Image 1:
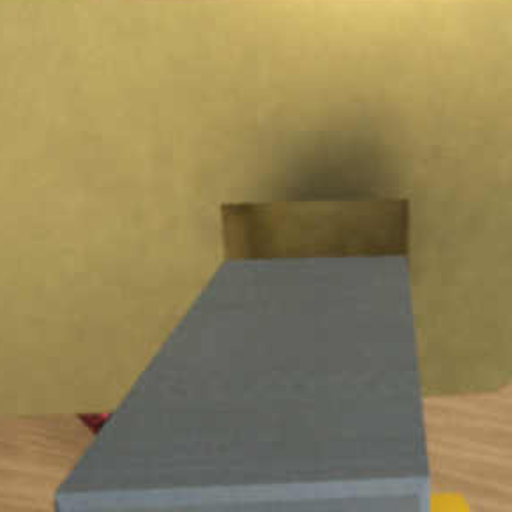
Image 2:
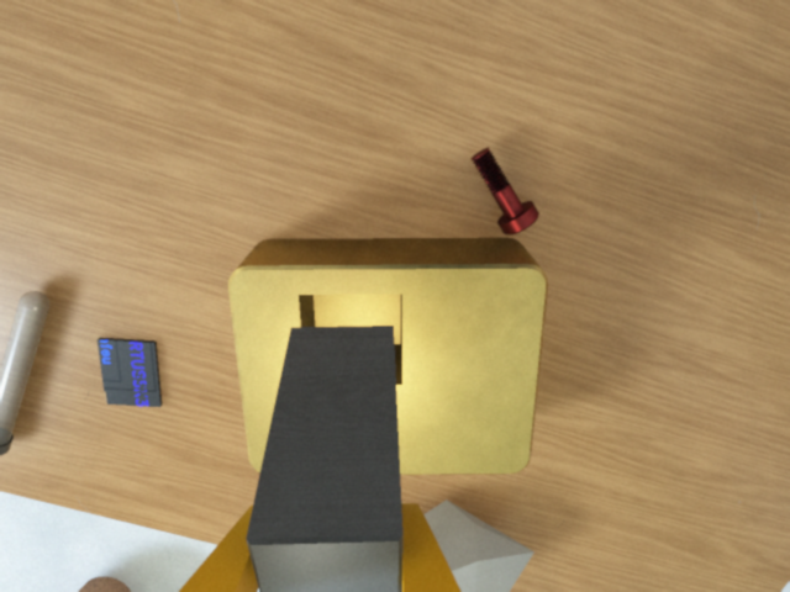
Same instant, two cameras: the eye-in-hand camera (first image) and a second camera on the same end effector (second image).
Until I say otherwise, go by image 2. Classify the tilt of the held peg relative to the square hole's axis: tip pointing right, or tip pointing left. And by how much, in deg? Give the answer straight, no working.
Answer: Left, 3°

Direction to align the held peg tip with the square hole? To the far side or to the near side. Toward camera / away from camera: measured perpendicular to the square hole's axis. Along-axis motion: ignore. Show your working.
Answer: Image 2: tip at (345, 363), square hole at (352, 341)
Image 1: tip at (318, 344), square hole at (318, 284)
Let g be the gap along the axis, d the offset away from image 2's camera, and s the offset to the right in image 2
s ≈ -1.1 mm
In image 2 it looks 7.5 mm out along the axis: 0.44 g + 0.9 d + 0.01 s = 7.5
In image 1 it looks 10.1 mm out along the axis: 0.49 g - 0.87 d - 0.04 s = 10.1
Solving: g = 18.9 mm, d = -0.9 mm
Final answer: Far side

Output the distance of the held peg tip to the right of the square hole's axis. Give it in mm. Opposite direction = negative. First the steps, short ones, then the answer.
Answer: Tip at (345, 363), square hole at (352, 341)
Gap along the axis ≈ 18.9 mm
Pushed straight in, it lands at (349, 338)
Its miss has a component of 3.1 px left
Scale that way ≈ 2.81 px/mm
Offset = 3.1 / 2.81 = 1.1 mm
Final answer: -1.1

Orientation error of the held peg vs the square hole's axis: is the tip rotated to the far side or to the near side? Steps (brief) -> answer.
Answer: If it were straight, the held peg would be seen about 28° from end-on
It's seen about 40° from end-on
Its tail end leans 40 - 28 = 12° to the far side, so its tip points to the near side
Final answer: Near side
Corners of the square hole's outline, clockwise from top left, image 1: (220, 203), (408, 198), (408, 359), (231, 367)
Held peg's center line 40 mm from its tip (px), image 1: (291, 466)
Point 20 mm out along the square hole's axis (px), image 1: (312, 343)
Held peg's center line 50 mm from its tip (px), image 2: (335, 494)
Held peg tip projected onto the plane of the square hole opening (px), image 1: (323, 289)
